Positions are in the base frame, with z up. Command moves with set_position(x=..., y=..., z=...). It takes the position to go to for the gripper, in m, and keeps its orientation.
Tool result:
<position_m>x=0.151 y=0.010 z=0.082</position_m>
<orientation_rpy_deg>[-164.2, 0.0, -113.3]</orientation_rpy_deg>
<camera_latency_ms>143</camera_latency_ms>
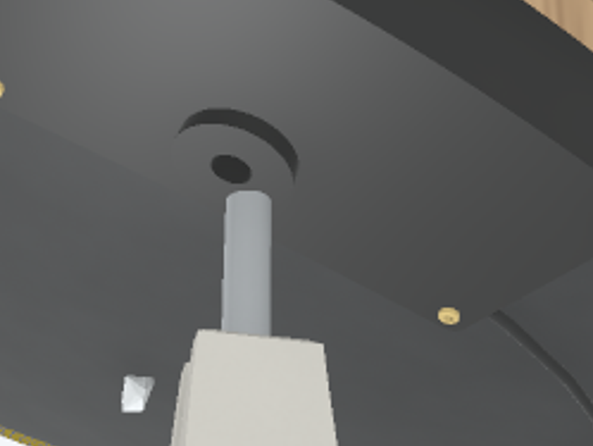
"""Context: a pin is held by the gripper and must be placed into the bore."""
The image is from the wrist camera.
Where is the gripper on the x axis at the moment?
0.151 m
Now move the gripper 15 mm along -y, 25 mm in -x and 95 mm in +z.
set_position(x=0.126, y=-0.005, z=0.177)
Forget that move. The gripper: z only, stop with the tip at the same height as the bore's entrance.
set_position(x=0.151, y=0.010, z=0.070)
